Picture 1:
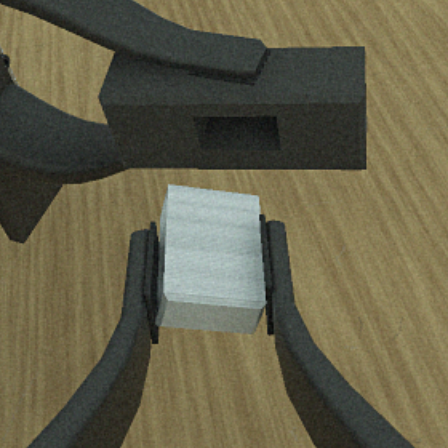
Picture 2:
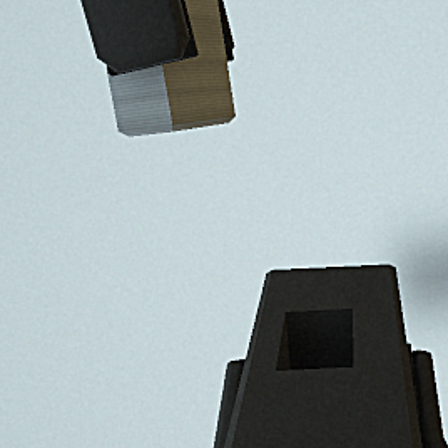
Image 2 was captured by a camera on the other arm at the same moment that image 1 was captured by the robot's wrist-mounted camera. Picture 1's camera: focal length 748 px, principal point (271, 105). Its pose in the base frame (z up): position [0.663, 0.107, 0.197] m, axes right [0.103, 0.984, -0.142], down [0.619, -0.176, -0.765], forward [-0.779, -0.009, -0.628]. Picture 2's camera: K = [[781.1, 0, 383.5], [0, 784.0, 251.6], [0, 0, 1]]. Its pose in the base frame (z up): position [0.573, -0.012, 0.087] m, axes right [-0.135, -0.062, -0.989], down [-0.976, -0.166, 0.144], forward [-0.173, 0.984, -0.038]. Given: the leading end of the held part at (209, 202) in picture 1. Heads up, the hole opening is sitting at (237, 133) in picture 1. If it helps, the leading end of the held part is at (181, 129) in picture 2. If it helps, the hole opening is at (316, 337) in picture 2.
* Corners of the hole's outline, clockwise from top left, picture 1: (192, 116), (276, 116), (281, 150), (201, 149)
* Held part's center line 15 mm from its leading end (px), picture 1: (210, 275)
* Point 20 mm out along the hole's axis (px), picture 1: (224, 209)
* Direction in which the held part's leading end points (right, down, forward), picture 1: [-0.08, -0.63, 0.77]
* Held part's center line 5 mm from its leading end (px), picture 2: (174, 90)
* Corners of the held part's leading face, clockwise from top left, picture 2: (128, 136), (189, 127), (228, 123), (171, 131)
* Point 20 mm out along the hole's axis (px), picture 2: (307, 204)
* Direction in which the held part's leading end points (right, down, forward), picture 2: [0.12, 0.97, 0.20]
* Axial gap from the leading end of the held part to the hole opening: 30.5 mm
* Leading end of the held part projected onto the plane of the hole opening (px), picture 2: (208, 338)
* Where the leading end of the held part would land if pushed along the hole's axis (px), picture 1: (233, 79)
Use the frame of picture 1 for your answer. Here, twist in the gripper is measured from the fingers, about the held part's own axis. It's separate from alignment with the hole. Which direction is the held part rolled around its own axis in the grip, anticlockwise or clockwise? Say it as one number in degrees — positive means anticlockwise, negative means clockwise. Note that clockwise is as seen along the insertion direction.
-15.7
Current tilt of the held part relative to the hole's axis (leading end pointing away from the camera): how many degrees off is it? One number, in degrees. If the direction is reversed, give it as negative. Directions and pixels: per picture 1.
7.2
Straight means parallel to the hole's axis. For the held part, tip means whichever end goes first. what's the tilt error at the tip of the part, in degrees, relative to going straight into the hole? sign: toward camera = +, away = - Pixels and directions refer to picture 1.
-7.2°
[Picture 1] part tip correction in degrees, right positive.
8.8
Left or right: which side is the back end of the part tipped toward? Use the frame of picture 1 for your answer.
Right
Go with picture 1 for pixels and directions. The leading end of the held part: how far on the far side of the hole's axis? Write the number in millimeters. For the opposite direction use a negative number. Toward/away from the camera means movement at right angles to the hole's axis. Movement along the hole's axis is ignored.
-15.5
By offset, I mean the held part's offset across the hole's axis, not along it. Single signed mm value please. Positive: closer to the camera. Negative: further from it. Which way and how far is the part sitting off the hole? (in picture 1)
15.5
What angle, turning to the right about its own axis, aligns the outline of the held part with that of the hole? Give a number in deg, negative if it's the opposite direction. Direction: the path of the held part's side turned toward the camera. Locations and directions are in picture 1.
-20.7
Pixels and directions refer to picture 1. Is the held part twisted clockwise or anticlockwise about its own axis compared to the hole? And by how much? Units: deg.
Clockwise, 20.7°
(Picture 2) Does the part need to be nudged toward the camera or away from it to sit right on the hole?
Toward it
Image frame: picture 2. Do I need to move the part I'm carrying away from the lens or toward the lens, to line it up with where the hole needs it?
I need to move it toward the lens.
